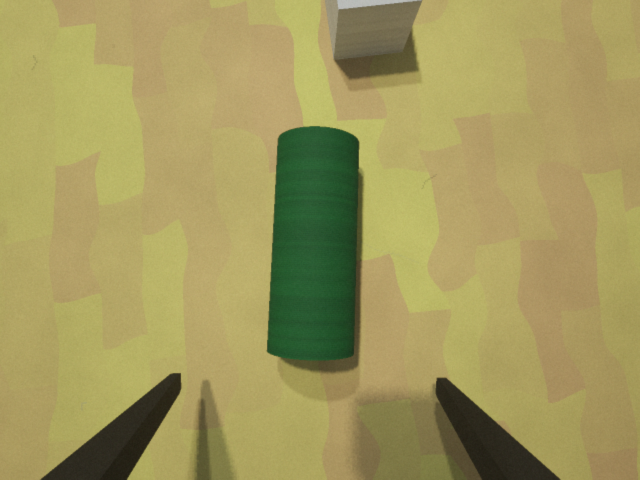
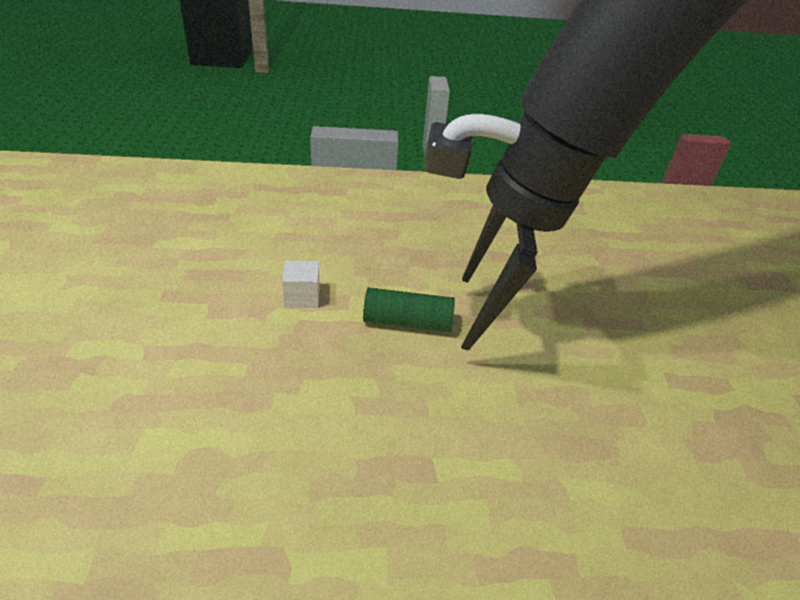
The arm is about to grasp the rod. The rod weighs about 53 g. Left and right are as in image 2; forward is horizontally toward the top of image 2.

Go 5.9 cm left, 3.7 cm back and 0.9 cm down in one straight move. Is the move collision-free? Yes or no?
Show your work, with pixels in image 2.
Path of the gripper's tip: (464, 312) to (396, 346)
Height above the table: 2.0 cm to 1.1 cm
After 4.7 cm, a finger hits the rod at (419, 299).
Answer: No
